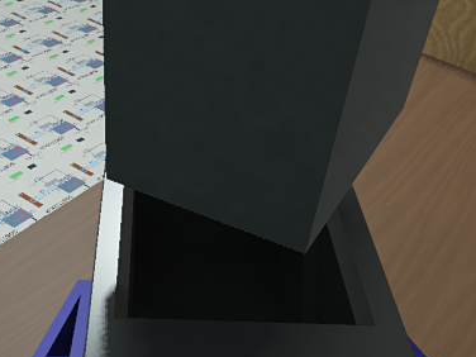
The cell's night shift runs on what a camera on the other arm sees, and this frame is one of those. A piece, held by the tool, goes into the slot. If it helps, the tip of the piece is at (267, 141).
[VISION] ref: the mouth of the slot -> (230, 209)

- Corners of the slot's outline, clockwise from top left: (136, 132), (306, 137), (359, 316), (127, 309)
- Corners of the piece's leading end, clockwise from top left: (106, 180), (241, 64), (403, 109), (304, 255)
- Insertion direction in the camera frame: [-0.02, 0.71, 0.71]
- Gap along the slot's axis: 11.8 mm
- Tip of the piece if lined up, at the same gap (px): (238, 154)
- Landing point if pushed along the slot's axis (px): (257, 196)
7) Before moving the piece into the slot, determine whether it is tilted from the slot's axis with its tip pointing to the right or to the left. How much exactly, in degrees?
0.0°
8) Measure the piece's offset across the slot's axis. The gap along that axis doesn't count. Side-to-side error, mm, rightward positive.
4.5 mm
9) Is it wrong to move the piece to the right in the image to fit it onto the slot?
Yes
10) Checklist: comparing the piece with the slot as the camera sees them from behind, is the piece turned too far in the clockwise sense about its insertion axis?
Yes
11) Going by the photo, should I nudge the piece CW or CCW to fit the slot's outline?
Nudge it 30.3° CCW.
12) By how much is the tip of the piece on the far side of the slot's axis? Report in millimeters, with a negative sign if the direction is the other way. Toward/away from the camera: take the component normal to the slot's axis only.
+5.3
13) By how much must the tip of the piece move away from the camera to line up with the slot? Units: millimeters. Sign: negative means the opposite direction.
-5.3
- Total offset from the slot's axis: 6.9 mm
